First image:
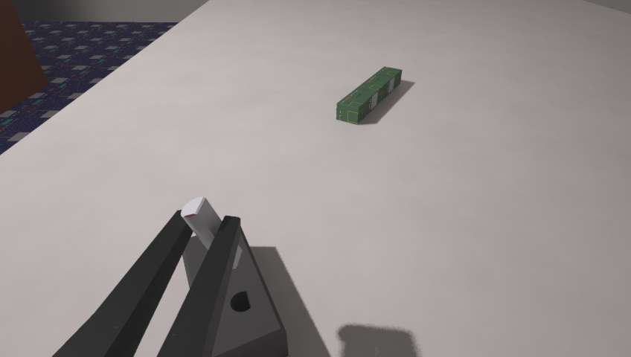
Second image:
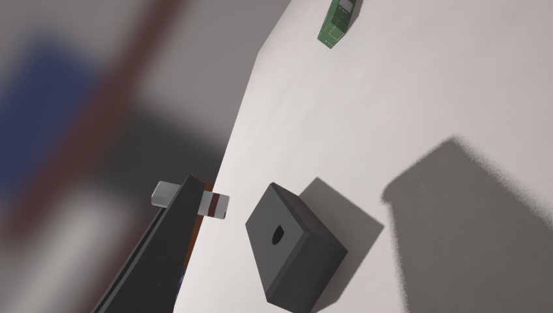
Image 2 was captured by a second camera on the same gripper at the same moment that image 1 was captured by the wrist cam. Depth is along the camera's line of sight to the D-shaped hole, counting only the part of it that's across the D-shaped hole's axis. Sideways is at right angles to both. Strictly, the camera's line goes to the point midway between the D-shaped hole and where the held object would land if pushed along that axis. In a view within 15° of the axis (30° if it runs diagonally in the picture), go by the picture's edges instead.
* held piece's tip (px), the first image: (233, 260)
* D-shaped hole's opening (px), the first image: (242, 301)
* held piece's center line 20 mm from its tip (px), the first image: (210, 228)
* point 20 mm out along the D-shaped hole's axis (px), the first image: (236, 273)
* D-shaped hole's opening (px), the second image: (278, 233)
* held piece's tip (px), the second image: (227, 207)
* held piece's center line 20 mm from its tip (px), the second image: (183, 198)
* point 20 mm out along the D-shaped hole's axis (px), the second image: (242, 215)
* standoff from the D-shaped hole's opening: 28 mm
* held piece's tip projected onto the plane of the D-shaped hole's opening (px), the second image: (278, 233)
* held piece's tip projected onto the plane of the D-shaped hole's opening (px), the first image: (241, 300)

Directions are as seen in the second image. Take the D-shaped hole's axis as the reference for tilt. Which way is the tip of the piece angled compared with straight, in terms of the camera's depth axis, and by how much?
Toward the camera, 13.2°

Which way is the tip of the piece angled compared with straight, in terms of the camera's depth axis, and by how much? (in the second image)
Toward the camera, 13.2°

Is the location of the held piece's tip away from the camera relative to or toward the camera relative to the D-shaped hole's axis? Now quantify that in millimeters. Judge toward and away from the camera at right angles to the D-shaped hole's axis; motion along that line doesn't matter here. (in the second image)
1 mm away

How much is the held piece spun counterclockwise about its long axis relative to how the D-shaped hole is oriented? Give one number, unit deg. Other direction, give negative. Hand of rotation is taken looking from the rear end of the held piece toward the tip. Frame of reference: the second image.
-29.8

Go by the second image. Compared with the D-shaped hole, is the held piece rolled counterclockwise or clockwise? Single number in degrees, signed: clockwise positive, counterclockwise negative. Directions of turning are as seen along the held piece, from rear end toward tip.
29.8

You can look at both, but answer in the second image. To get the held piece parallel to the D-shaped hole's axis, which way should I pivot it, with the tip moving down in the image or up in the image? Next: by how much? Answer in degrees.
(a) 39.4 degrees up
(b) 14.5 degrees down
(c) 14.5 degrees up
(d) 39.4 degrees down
b

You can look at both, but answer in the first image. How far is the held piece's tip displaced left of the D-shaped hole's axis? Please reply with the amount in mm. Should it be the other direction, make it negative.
0
